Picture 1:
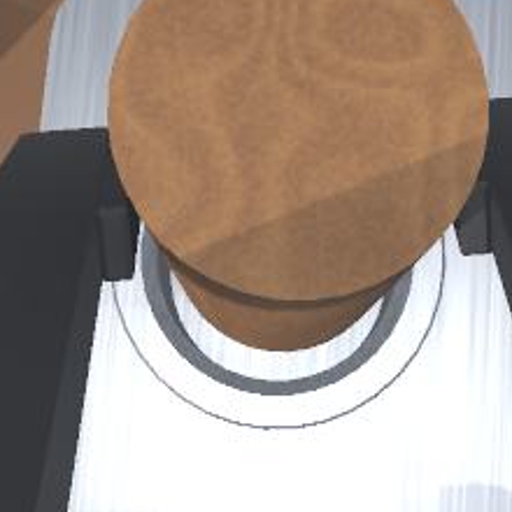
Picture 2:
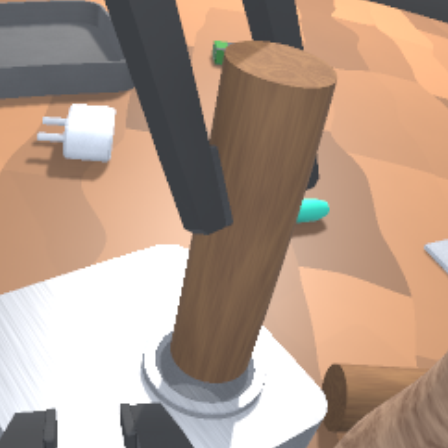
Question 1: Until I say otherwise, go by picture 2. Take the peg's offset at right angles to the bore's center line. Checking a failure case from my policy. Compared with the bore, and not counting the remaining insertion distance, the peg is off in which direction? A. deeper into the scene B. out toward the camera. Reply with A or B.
B
